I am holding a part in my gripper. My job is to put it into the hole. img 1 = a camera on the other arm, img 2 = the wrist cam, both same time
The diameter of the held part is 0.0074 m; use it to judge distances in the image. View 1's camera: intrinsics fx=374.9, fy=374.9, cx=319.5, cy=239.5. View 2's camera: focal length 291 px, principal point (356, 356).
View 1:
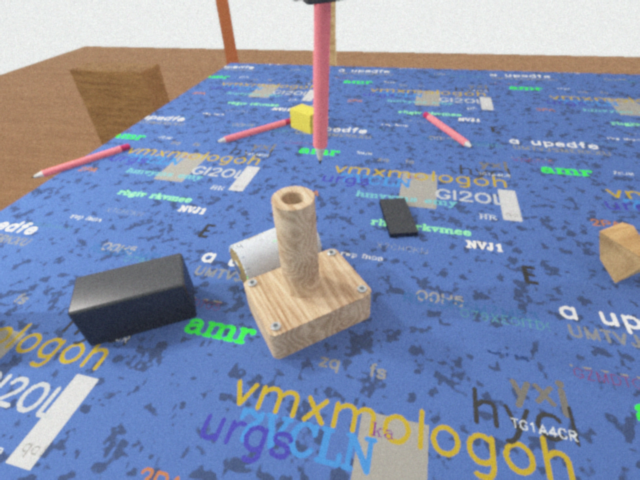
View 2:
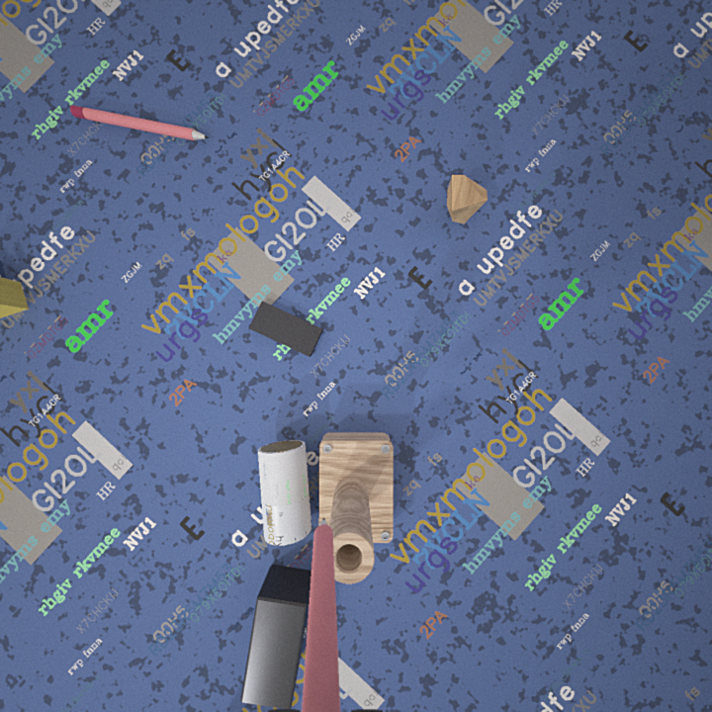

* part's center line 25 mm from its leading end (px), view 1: (320, 122)
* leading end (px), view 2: (323, 518)
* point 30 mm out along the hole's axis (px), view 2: (347, 613)
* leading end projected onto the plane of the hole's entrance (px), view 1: (320, 177)
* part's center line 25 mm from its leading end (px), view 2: (323, 555)
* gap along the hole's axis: 0.86 cm

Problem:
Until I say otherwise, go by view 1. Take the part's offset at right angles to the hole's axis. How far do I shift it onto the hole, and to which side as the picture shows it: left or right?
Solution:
16.2 mm to the left
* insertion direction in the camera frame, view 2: [0.00, 0.03, 1.00]
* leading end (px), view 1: (320, 163)
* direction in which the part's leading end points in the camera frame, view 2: [-0.10, 0.04, 0.99]
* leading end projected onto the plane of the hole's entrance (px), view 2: (325, 508)

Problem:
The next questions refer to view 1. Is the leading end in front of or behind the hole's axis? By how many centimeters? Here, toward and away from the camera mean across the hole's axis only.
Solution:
1.92 cm behind

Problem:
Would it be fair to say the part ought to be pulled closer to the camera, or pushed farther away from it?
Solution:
pulled
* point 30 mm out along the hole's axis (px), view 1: (287, 145)
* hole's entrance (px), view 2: (349, 558)

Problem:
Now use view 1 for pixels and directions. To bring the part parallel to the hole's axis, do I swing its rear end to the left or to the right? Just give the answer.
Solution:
left

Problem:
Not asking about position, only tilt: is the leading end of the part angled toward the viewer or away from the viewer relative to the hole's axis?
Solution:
away

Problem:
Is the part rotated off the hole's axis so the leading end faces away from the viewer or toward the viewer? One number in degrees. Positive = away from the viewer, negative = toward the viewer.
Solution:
5.0
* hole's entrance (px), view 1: (293, 197)

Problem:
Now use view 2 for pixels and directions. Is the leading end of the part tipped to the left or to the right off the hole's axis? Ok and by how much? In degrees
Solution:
5.6 deg left

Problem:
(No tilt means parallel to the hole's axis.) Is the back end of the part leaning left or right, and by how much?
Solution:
Right, 5.6°
